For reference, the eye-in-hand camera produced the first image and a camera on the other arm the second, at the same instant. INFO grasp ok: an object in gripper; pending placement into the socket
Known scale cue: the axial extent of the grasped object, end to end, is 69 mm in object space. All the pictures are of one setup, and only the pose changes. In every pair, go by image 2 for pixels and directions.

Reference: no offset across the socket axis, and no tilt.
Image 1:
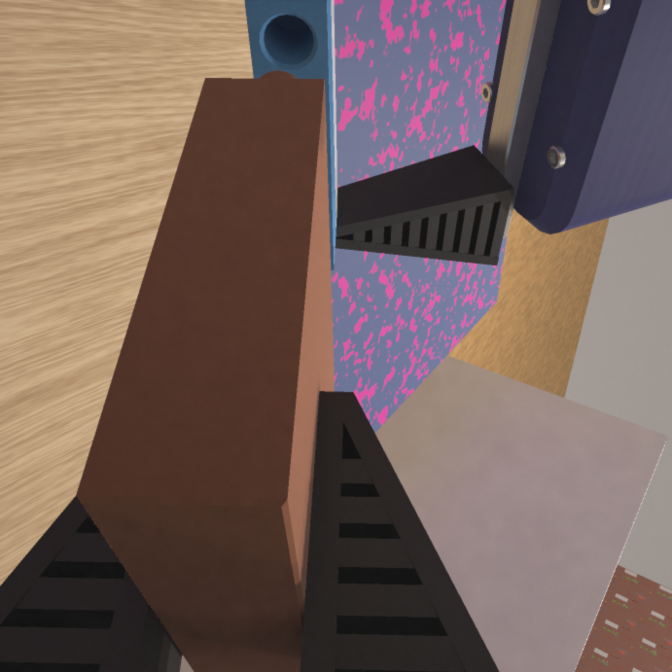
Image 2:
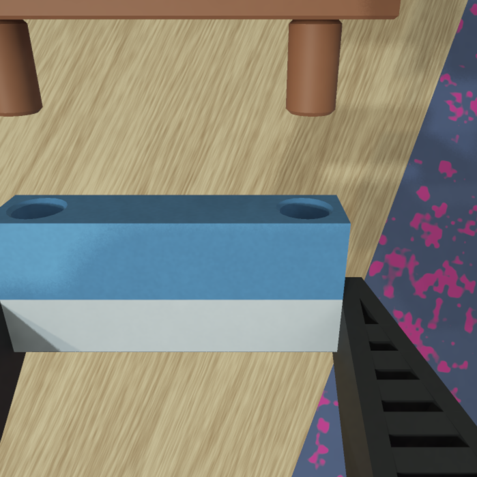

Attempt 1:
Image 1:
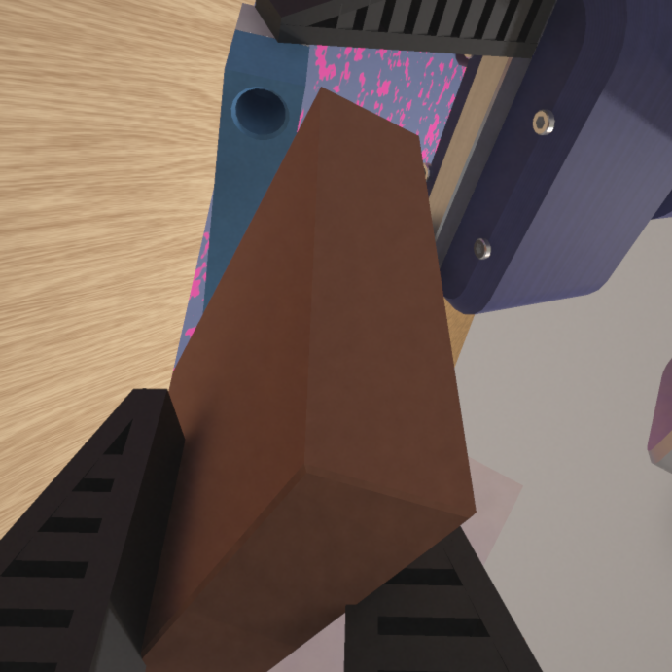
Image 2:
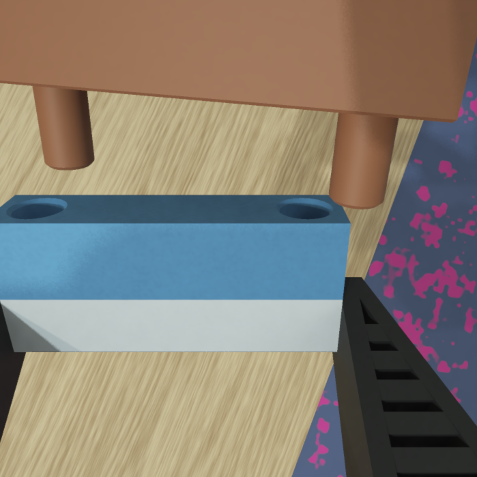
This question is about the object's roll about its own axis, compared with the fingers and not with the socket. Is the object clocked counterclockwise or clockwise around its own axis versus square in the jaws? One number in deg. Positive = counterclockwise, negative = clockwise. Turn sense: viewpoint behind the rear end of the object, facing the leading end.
-28.2

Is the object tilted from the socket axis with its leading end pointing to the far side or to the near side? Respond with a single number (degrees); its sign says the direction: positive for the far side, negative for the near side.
+0.8

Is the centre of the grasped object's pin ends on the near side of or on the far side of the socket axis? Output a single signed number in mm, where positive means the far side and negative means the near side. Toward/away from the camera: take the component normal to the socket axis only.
-6.8

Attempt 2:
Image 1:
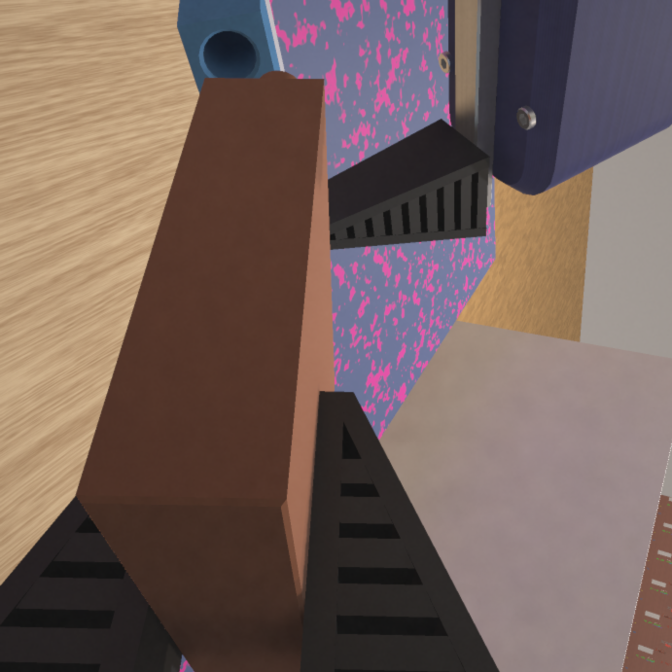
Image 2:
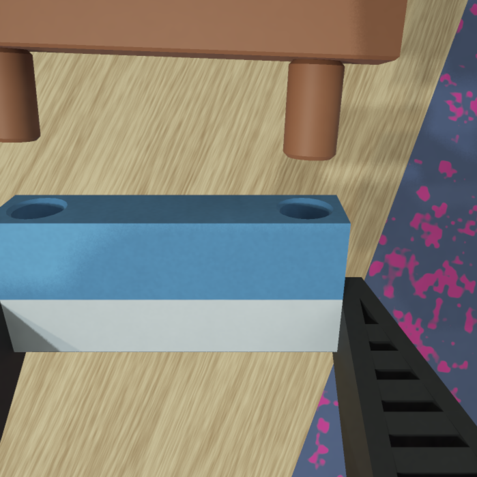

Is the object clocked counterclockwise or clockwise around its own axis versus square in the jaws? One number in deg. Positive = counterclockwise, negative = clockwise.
+0.1

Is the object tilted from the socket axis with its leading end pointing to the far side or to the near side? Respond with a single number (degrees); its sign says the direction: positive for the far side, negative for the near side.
-6.6

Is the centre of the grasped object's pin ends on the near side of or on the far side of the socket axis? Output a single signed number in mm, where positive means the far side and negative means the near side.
-4.2

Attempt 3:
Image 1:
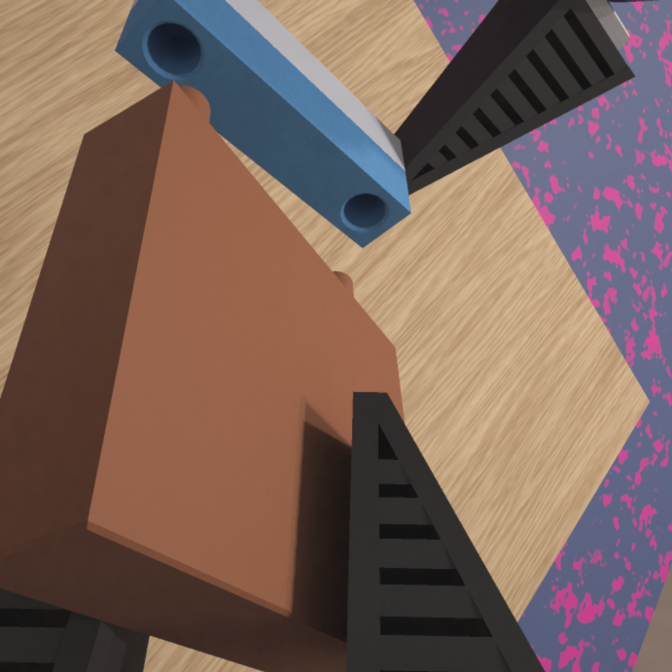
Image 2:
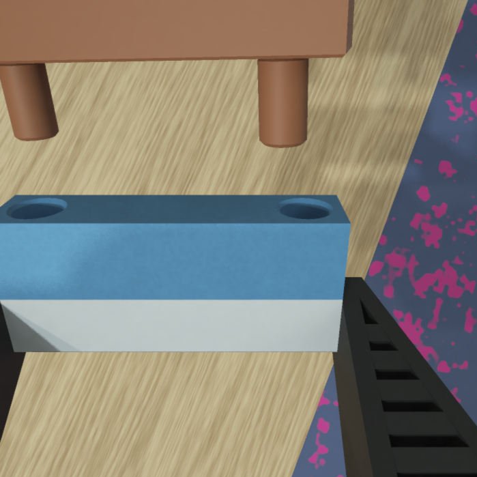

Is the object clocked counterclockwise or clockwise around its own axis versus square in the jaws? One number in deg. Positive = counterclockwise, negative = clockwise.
+28.6

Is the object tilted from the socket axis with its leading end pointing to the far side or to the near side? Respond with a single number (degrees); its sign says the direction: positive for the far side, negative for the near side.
-0.8

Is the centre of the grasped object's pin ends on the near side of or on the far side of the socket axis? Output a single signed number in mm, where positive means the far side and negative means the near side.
+5.9

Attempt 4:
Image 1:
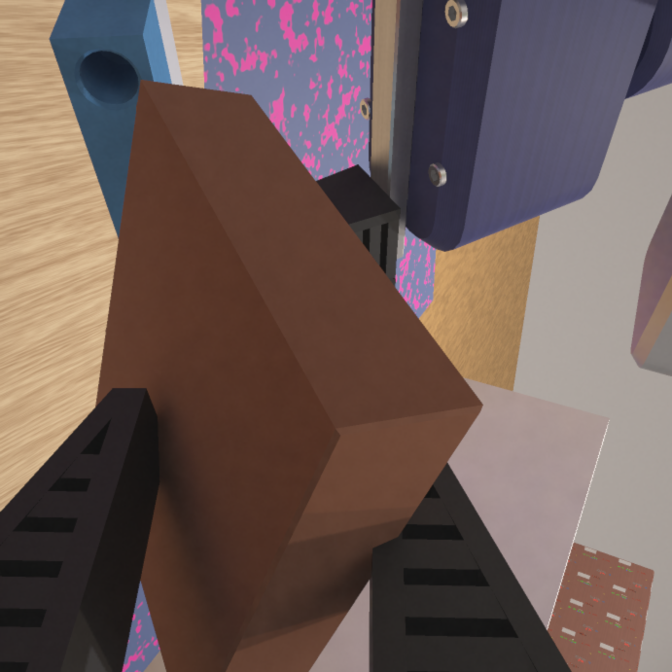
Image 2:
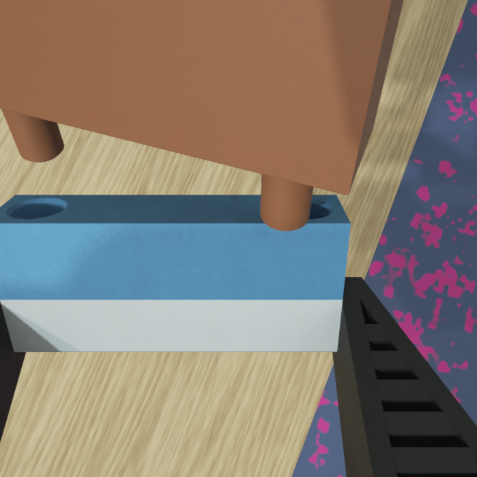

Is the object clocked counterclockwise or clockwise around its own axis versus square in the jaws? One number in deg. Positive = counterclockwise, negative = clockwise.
-21.1

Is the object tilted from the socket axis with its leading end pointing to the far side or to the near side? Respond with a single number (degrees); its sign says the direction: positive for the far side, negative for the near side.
+20.2

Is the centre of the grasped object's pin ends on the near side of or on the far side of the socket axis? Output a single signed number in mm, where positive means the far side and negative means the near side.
+1.2

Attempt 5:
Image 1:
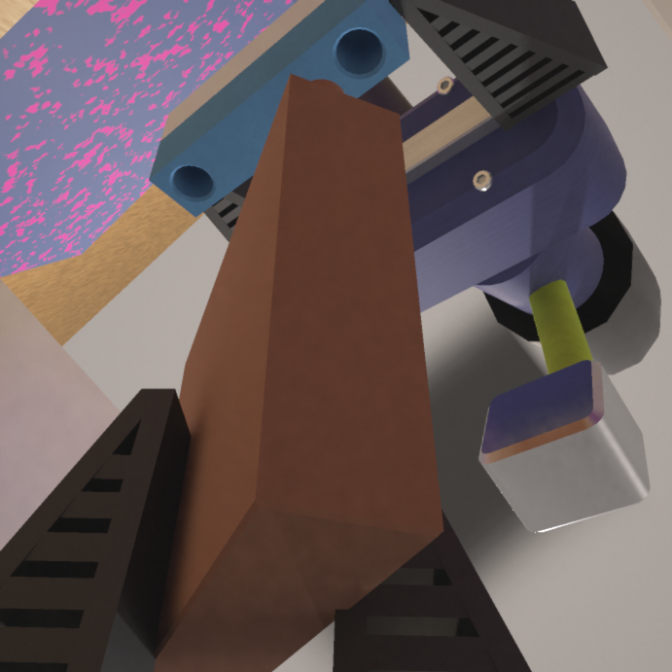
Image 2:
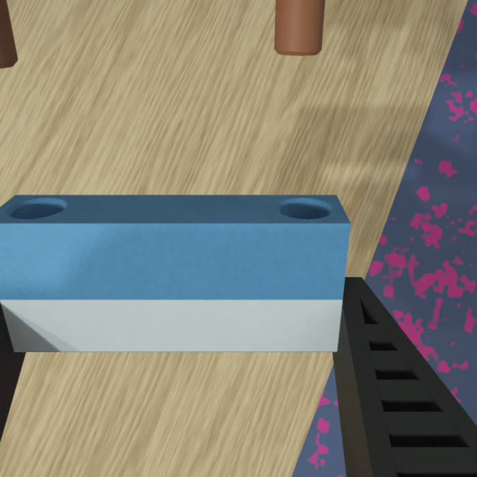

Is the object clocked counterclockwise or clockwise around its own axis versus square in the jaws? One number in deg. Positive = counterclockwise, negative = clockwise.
-22.5

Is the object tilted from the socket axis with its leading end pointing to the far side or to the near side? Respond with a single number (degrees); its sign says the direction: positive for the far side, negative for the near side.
+0.5

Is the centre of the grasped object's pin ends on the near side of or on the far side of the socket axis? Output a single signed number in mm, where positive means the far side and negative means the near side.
-3.2
